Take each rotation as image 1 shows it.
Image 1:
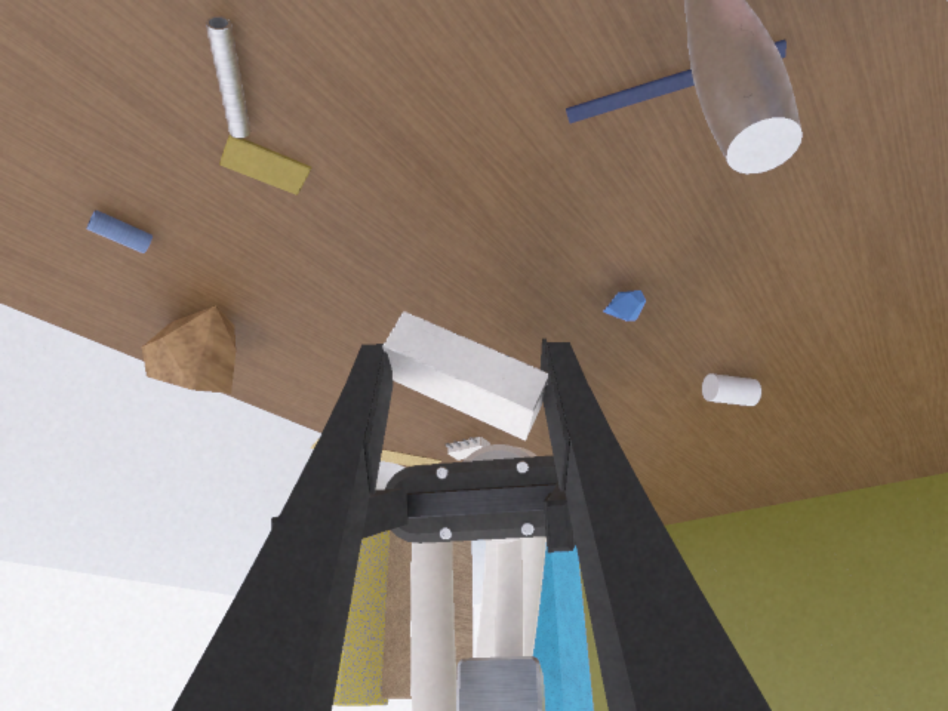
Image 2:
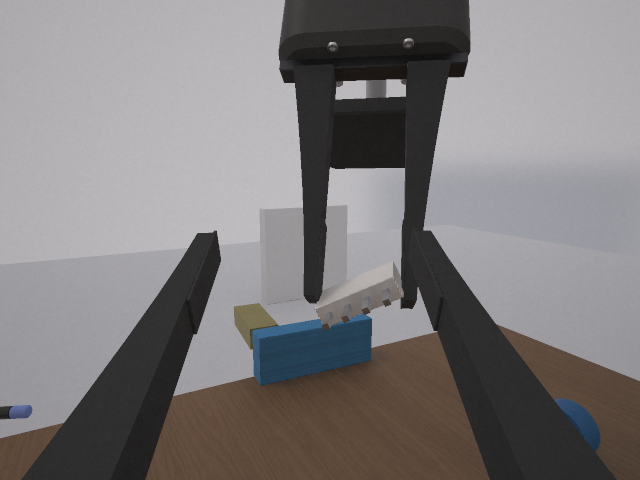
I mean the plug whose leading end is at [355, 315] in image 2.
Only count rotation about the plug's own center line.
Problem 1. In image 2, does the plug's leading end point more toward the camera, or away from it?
toward
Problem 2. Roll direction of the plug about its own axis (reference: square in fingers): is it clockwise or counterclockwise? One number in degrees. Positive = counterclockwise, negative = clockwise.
-26
